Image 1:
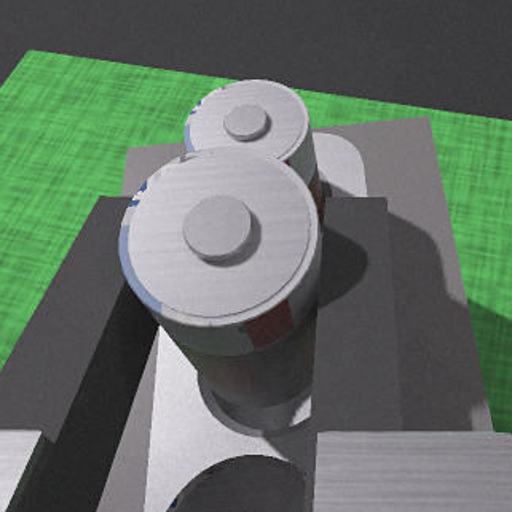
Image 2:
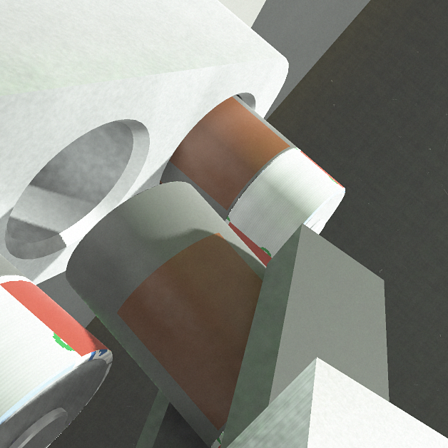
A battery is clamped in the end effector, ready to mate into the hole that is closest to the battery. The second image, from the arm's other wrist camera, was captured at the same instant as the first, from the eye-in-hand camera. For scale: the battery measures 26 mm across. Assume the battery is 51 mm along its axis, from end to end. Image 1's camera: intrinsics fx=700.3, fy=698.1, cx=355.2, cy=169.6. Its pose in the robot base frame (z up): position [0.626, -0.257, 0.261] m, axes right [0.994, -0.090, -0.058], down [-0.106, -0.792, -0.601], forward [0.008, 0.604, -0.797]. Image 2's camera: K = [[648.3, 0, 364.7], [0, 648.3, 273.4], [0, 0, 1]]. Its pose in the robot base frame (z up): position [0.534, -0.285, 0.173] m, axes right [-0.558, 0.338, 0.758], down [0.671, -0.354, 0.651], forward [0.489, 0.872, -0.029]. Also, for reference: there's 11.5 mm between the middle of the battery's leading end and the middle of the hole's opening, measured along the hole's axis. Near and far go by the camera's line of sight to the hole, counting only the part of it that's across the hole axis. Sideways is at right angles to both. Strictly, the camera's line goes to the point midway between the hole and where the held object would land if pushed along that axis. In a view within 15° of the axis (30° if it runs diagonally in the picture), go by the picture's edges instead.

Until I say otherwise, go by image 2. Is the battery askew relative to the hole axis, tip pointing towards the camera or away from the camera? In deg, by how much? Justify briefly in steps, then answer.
Tip at x=133, y=234
20 mm back along its center line: x=209, y=320
If it were straight, that would be at x=221, y=311
The difference has a component of 1.3 px towards the camera
At about 0.95 px/mm, that's 1.3 / 0.95 = 1.4 mm
Its back end leans asin(1.4 / 20) = 4° that way, so its tip points away from the camera
Final answer: 4° away
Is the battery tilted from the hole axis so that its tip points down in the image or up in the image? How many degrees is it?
7° up
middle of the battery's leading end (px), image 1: x=262, y=338
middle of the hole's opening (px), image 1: x=271, y=361
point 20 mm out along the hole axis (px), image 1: x=254, y=319
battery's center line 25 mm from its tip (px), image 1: x=244, y=294
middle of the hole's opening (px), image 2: x=83, y=191
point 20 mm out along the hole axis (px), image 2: x=170, y=267
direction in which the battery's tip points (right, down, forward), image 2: [-0.68, -0.73, 0.12]
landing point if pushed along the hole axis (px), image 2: x=83, y=191
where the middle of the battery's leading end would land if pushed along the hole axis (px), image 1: x=271, y=361
